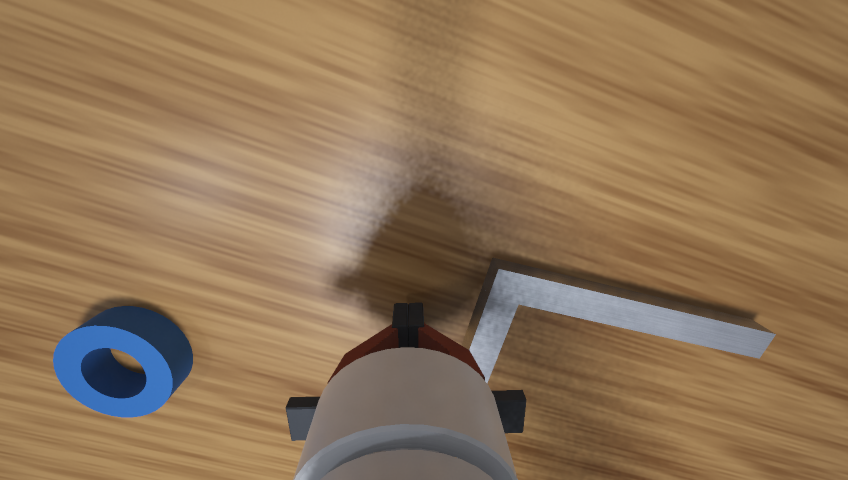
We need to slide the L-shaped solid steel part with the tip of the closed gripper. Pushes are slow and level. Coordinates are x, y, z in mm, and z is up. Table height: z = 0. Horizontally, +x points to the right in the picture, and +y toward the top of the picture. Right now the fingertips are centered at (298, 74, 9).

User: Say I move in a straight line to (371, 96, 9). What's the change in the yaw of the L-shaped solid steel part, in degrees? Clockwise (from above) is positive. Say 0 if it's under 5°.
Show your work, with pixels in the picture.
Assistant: The push goes from (409, 324) to (548, 286).
In the picture, it goes mostly right.
The center of mass is at (582, 321).
The push's line passes above the center of mass.
Pushing right, above the center of mass, turns it clockwise.
Answer: 7

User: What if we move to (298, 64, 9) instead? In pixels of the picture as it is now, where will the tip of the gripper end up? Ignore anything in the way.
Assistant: (409, 340)

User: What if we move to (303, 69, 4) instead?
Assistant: (418, 328)
